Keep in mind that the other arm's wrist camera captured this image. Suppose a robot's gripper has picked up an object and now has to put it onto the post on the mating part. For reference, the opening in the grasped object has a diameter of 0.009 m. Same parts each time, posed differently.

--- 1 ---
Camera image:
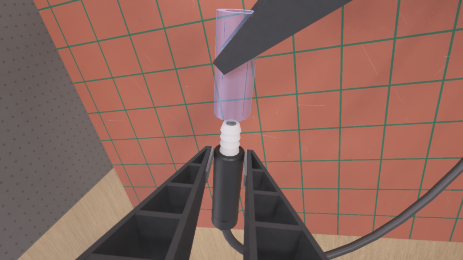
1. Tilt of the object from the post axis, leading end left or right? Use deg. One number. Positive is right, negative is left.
0
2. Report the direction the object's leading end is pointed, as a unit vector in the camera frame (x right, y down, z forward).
[-0.06, 0.86, 0.51]
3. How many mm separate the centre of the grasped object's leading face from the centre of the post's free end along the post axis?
4.4 mm

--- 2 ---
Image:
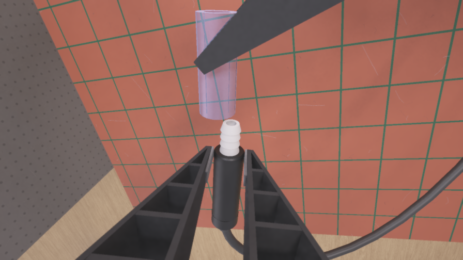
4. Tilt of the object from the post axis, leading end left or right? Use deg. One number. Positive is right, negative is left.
+2
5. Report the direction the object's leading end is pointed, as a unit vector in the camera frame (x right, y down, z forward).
[-0.03, 0.87, 0.49]
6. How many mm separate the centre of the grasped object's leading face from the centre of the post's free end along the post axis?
3.6 mm

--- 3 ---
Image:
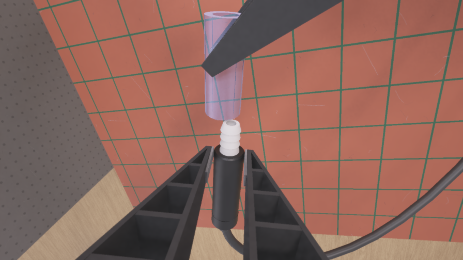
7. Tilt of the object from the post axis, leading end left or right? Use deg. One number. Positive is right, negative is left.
+1
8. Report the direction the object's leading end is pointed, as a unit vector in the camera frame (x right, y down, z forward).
[-0.05, 0.83, 0.55]
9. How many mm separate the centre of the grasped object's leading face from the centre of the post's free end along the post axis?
3.0 mm

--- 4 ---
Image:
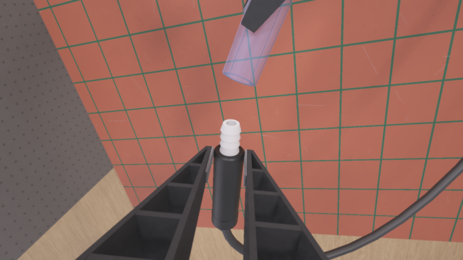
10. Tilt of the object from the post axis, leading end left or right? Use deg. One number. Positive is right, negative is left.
-17
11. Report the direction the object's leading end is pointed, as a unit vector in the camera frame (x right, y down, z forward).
[-0.36, 0.85, 0.38]
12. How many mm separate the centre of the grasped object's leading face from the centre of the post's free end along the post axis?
16.3 mm

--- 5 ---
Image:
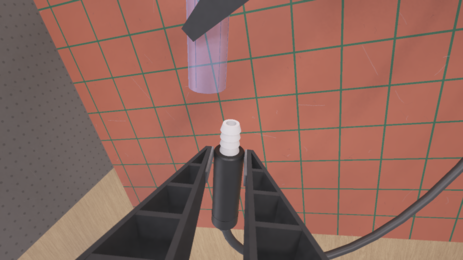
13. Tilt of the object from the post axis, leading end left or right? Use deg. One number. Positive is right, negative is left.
0
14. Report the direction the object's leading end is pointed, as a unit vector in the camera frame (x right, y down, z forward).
[-0.06, 0.86, 0.51]
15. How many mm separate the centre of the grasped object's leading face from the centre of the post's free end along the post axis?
13.2 mm

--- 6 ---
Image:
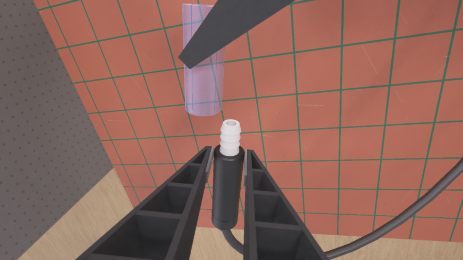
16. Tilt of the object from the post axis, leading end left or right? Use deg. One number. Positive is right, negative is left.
0
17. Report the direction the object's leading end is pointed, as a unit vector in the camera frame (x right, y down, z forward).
[-0.07, 0.88, 0.48]
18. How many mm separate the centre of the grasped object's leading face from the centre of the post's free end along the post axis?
5.2 mm

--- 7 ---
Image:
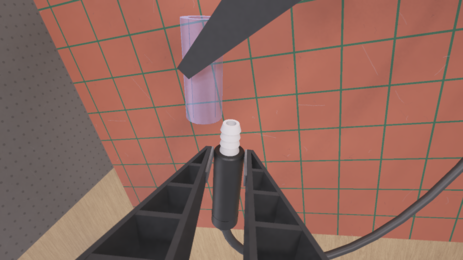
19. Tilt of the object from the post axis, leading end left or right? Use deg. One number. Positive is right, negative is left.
+2
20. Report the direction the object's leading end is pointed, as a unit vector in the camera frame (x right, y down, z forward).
[-0.03, 0.87, 0.49]
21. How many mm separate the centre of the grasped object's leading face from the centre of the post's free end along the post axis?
1.6 mm

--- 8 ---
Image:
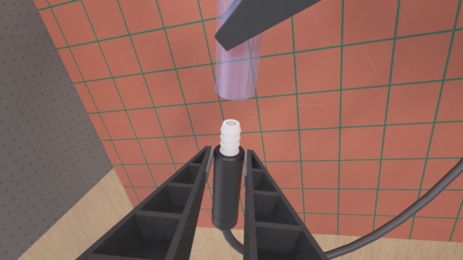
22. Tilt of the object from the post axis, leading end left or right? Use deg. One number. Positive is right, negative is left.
-1
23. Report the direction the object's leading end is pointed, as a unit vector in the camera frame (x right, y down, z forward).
[-0.06, 0.76, 0.65]
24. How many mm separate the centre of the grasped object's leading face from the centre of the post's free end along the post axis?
15.1 mm
